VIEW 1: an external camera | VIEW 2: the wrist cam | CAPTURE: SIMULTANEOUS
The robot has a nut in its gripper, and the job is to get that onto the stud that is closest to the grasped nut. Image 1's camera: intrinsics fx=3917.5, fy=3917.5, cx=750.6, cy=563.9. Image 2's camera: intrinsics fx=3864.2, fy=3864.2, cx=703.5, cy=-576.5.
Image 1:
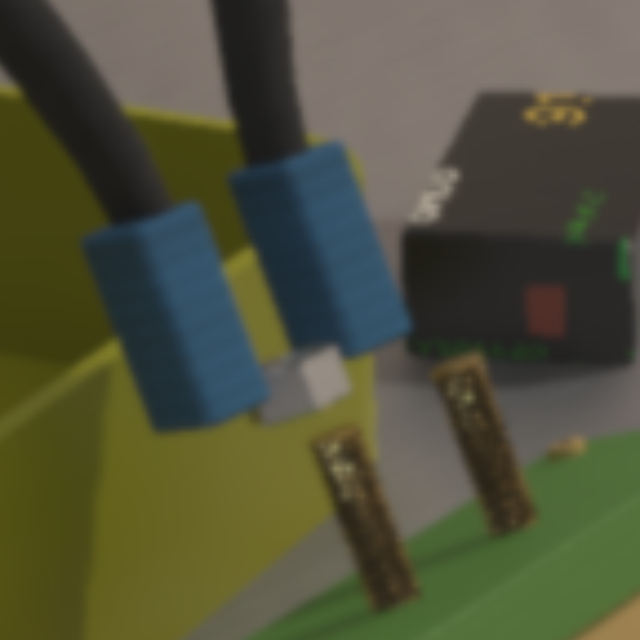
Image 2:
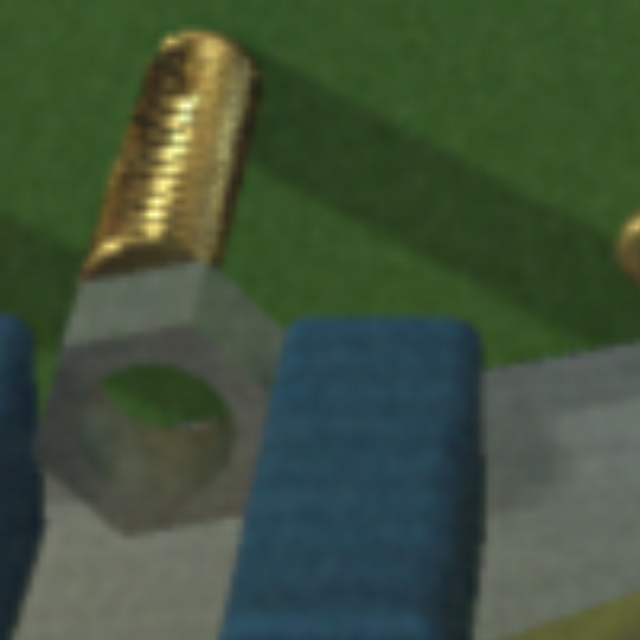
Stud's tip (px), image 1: (333, 432)
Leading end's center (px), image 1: (301, 409)
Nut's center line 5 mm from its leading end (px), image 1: (284, 363)
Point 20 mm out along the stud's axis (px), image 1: (264, 248)
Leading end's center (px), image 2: (174, 363)
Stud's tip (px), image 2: (144, 295)
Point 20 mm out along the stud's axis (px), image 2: (64, 575)
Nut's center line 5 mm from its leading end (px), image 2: (156, 430)
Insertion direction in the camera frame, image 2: [0.02, -0.33, 0.94]
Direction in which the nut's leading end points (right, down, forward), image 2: [0.02, -0.33, 0.94]
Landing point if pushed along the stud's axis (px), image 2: (185, 320)
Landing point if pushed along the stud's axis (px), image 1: (313, 439)

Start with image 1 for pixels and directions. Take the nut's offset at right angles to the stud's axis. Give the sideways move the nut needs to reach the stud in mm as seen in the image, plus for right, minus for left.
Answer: +2 mm

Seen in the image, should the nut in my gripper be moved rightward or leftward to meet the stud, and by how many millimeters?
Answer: Rightward, 2 mm
